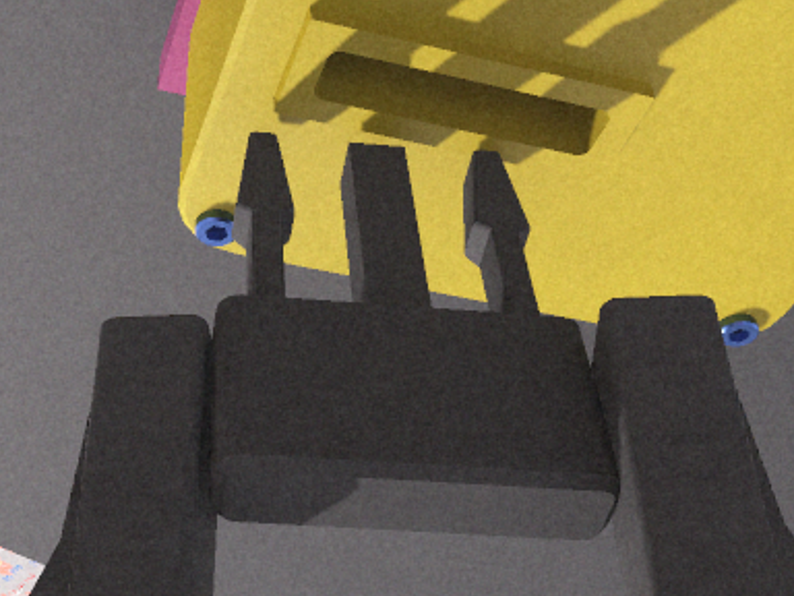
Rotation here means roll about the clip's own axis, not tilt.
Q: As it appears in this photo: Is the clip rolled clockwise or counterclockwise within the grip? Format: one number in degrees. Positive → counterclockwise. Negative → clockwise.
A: -12.4
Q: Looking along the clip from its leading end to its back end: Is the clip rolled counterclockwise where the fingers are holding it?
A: yes
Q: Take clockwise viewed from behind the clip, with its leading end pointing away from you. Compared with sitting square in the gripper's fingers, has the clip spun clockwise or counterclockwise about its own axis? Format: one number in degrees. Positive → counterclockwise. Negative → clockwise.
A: -12.4
